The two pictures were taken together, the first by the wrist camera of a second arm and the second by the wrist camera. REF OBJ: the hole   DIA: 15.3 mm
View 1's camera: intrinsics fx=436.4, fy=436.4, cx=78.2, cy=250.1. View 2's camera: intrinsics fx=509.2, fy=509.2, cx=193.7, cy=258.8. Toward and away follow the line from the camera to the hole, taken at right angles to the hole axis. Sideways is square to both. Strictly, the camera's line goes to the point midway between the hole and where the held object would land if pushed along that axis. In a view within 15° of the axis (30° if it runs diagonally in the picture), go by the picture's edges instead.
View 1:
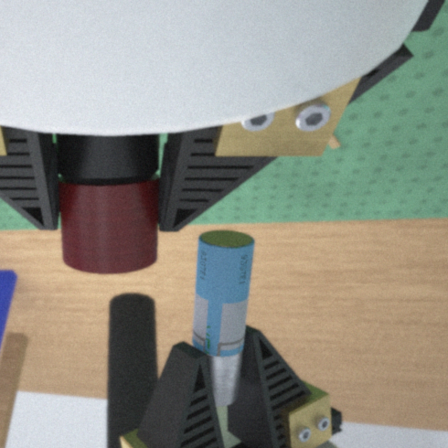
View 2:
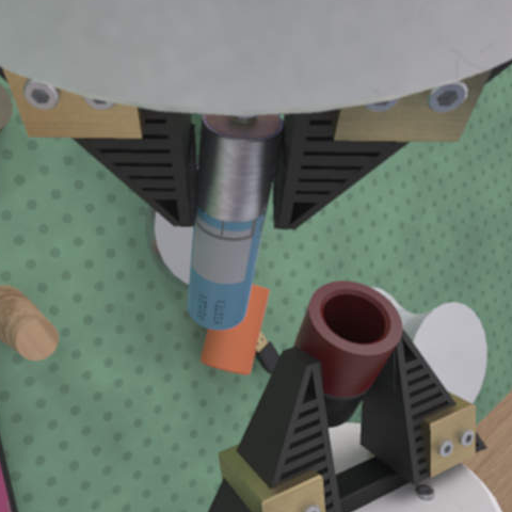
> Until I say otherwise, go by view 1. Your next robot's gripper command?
Swing the gripped battery's back end 2° closer to the camera, pivoting on its leading end. Move the gripped battery 2.86 cm left and 1.83 cm closer to the camera. Then push it straight in.
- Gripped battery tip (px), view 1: (226, 237)
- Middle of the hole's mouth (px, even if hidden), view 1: (109, 256)
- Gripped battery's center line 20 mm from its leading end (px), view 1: (220, 304)
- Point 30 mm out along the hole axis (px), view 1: (111, 363)
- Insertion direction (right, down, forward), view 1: [-0.04, -0.94, -0.33]
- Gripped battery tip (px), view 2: (216, 307)
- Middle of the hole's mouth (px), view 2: (355, 315)
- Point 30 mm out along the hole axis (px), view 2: (399, 224)
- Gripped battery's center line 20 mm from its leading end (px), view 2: (225, 246)
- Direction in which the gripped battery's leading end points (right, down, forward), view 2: [-0.06, 0.72, 0.69]
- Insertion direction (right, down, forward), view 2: [-0.07, 0.69, 0.72]
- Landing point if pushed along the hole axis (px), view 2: (216, 308)
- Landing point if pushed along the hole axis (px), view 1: (226, 236)

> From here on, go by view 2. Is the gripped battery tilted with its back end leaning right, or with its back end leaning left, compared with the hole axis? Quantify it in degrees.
1° left
